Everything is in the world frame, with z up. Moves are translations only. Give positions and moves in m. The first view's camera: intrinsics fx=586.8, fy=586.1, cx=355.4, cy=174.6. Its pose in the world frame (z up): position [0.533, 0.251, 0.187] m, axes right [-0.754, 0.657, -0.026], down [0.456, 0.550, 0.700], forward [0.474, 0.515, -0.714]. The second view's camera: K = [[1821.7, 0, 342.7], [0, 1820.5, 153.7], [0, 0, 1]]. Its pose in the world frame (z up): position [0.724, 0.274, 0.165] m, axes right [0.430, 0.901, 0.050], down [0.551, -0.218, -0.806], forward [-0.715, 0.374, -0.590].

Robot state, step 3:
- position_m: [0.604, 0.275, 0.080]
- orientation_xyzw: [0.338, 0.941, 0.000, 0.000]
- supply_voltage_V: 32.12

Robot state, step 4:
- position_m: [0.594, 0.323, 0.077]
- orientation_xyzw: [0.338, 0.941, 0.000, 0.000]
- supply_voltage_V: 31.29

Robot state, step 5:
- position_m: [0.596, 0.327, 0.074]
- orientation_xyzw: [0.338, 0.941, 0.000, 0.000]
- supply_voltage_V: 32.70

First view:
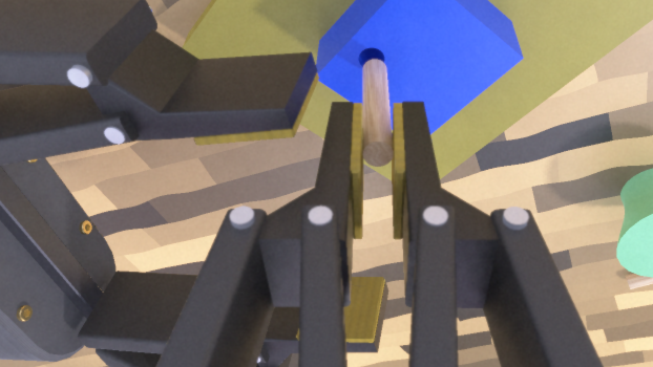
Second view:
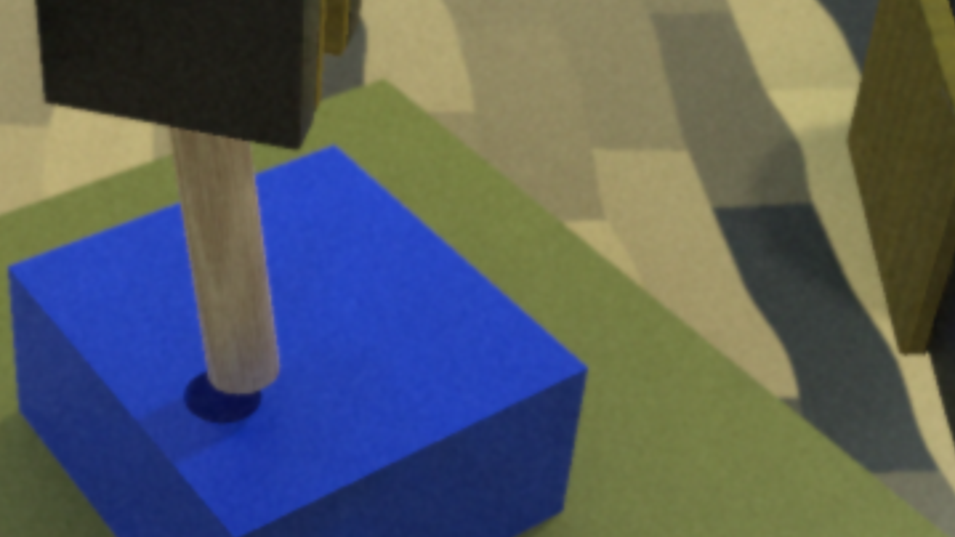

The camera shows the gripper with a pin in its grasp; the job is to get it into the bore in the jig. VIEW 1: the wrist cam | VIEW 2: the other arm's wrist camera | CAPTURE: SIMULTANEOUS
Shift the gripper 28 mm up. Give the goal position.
[0.596, 0.327, 0.102]
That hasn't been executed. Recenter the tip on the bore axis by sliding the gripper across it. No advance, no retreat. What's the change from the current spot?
[0.000, -0.002, 0.000]
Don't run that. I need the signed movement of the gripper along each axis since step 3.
[-0.008, 0.052, -0.006]
